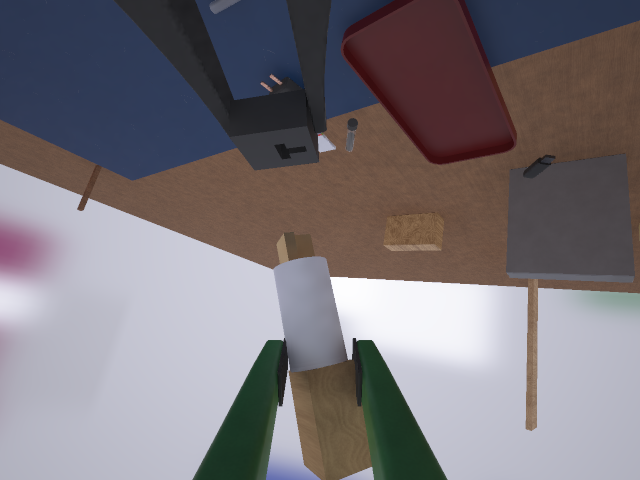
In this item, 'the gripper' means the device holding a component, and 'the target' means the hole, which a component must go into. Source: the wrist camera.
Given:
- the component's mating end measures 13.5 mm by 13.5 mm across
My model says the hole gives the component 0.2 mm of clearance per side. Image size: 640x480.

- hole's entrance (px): (292, 150)
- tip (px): (294, 236)
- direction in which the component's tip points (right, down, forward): [-0.20, -0.94, 0.28]
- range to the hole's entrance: 16.8 cm
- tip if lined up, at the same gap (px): (294, 238)
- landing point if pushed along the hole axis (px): (291, 147)
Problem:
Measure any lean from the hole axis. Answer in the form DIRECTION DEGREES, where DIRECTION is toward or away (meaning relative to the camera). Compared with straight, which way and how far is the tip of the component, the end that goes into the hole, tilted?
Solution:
away 2
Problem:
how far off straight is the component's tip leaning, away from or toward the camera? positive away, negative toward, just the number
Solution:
+2°
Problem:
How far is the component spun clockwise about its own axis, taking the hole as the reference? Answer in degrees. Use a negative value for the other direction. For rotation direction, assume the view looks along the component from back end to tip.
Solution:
30
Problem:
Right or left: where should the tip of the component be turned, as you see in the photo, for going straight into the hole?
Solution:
right
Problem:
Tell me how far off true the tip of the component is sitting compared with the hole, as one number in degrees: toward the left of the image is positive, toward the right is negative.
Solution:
9°
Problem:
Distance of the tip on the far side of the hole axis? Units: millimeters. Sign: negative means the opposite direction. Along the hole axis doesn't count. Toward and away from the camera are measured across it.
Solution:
-3.2
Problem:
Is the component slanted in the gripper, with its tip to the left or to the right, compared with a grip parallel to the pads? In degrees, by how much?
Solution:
12° left
